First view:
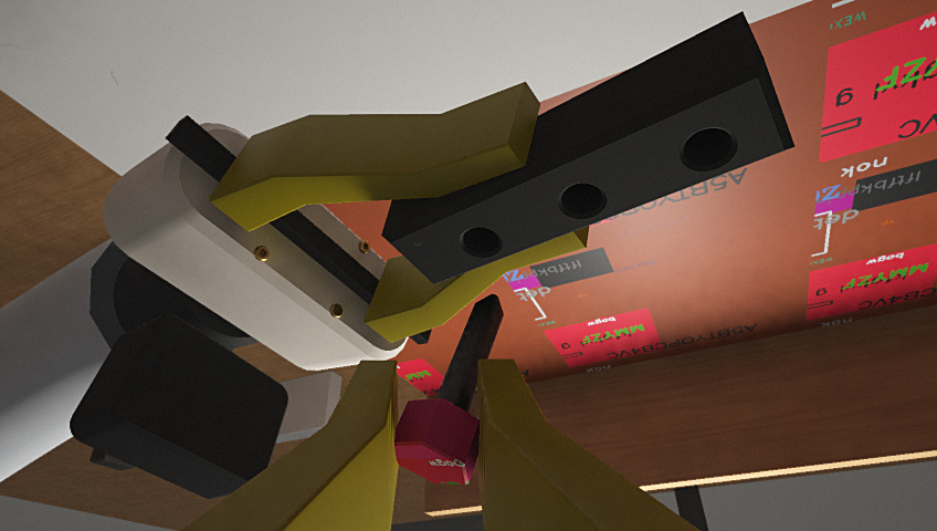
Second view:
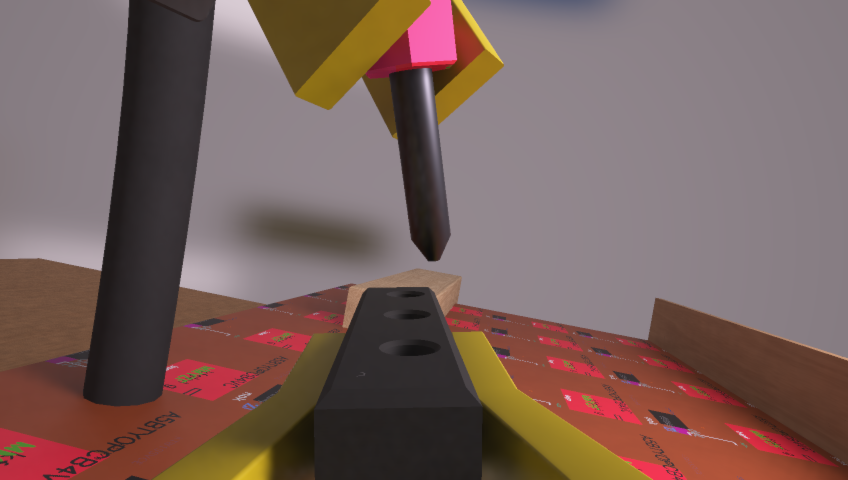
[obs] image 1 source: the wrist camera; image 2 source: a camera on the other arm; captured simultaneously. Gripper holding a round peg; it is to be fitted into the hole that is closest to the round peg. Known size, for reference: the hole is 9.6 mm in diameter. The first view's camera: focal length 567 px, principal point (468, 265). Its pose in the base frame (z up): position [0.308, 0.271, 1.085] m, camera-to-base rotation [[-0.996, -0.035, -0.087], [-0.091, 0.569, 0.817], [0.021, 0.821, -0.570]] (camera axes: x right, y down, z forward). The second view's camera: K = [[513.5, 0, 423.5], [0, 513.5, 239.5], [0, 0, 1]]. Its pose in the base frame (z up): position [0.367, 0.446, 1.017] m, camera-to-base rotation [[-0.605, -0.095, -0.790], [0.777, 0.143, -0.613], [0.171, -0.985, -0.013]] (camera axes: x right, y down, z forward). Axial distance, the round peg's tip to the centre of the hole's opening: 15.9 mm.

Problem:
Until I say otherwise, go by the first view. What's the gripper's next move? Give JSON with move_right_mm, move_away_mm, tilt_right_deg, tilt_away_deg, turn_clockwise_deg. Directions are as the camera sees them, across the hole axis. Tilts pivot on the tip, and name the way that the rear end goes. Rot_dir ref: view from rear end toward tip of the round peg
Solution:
{"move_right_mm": -5.0, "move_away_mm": -1.8, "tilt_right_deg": 12, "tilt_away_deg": 0, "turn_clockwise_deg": 0}
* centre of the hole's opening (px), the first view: (480, 242)
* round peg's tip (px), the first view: (494, 297)
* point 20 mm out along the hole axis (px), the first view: (472, 303)
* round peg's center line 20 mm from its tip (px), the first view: (468, 363)
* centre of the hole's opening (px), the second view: (410, 347)
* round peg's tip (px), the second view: (433, 259)
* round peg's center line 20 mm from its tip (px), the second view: (420, 153)
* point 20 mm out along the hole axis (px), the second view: (410, 238)
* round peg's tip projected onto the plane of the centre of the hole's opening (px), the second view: (433, 342)
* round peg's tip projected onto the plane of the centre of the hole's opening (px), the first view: (499, 249)
